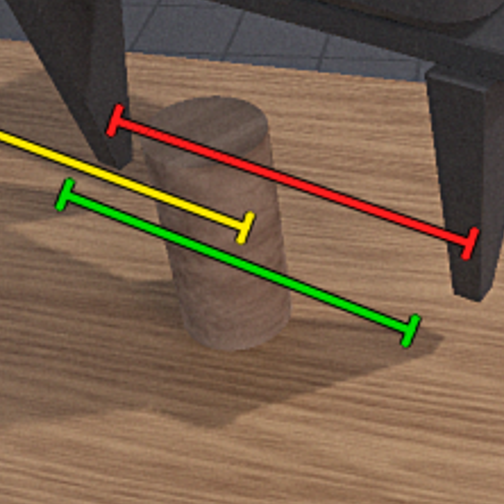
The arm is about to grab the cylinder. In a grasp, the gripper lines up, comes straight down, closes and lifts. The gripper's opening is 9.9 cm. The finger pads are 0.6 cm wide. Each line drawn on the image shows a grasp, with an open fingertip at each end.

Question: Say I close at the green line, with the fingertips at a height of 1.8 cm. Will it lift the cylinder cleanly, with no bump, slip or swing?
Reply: Yes
